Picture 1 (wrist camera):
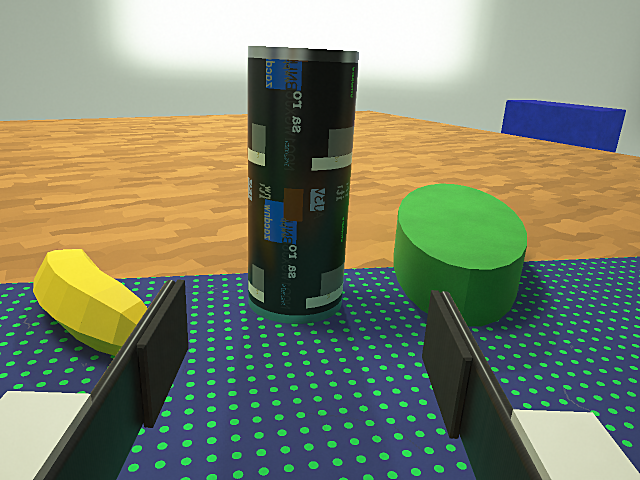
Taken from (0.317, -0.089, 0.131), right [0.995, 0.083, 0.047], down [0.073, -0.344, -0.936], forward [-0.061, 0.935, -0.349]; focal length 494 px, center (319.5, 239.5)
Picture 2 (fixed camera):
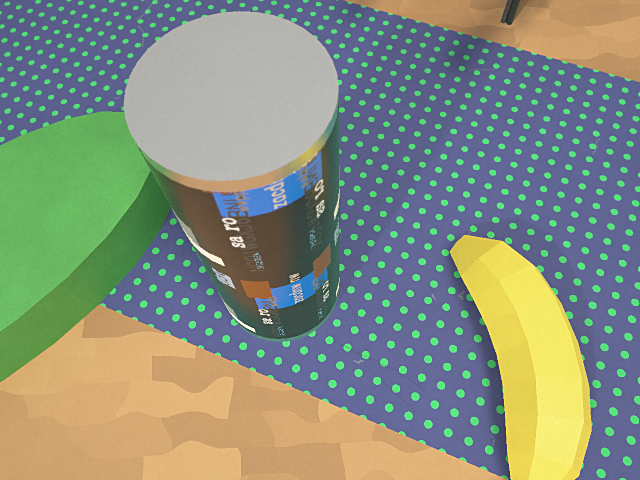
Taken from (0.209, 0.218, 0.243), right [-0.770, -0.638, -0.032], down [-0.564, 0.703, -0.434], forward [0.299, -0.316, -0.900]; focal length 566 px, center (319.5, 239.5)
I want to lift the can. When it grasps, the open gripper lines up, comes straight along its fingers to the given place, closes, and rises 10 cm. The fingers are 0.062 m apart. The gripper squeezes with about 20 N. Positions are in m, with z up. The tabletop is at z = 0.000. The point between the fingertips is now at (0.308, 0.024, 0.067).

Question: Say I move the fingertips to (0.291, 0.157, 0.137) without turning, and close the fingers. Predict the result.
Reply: It's held firmly, and lifts cleanly.

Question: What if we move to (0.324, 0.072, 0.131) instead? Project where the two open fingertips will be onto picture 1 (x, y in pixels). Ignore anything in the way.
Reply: (282, 53) and (485, 64)

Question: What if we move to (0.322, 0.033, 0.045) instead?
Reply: (249, 371) and (462, 379)
